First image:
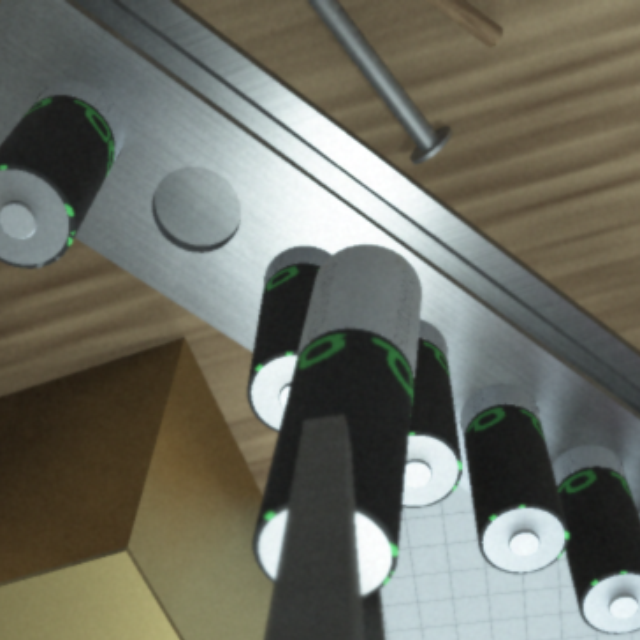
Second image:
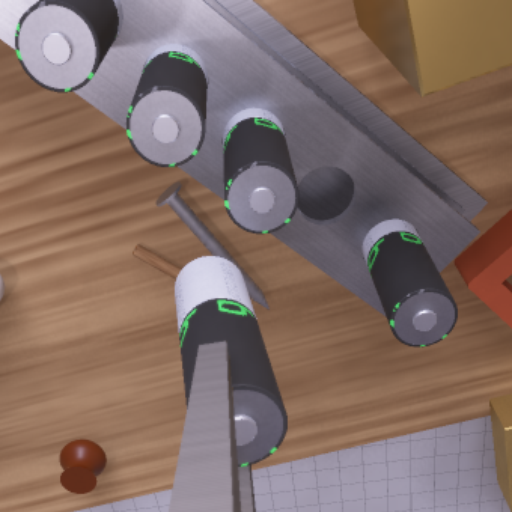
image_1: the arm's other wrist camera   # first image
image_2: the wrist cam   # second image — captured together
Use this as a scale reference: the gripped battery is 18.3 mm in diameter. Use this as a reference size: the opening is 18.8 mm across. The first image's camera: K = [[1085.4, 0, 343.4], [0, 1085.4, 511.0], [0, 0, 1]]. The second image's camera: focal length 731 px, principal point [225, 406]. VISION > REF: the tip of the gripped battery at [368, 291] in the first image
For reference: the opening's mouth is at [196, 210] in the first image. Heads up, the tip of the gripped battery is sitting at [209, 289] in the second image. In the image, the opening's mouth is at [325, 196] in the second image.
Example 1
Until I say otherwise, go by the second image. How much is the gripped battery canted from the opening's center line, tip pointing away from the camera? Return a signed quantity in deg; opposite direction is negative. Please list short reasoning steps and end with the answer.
Tip at [209, 289]
50 mm back along its center line: [230, 387]
If it were straight, that would be at [208, 403]
The difference has a component of 12.1 px towards the camera
At about 4.06 px/mm, that's 12.1 / 4.06 = 3.0 mm
Its rear end leans asin(3.0 / 50) = 3° that way, so its tip points away from the camera
=> 3

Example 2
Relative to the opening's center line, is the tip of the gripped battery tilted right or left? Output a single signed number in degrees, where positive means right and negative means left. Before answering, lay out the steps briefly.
Tip at [209, 289]
50 mm back along its center line: [230, 387]
If it were straight, that would be at [208, 403]
The difference has a component of 25.3 px right
At about 4.92 px/mm, that's 25.3 / 4.92 = 5.1 mm
Its rear end leans asin(5.1 / 50) = 6° that way, so its tip points left
=> -6

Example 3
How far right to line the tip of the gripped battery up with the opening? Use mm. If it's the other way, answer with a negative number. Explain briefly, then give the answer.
Tip at [209, 289], opening at [325, 196]
Gap along the axis ≈ 50.7 mm
Pushed straight in, it lands at [211, 214]
Its miss has a component of 115.9 px left
Scale that way ≈ 3.22 px/mm
Offset = 115.9 / 3.22 = 36.0 mm
=> 36.0

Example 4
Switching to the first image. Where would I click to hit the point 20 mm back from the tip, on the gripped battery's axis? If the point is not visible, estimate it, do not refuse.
[357, 356]

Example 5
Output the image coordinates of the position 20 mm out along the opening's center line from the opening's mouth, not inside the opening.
[184, 249]

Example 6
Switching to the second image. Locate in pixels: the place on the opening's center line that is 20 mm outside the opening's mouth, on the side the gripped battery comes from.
[333, 221]

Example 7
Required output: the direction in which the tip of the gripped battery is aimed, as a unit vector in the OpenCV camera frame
[-0.10, -0.53, 0.84]

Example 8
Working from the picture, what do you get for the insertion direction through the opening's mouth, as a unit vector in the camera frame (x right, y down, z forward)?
[-0.01, -0.59, 0.80]

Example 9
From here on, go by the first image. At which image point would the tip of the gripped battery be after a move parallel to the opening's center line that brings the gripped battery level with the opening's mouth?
[366, 185]
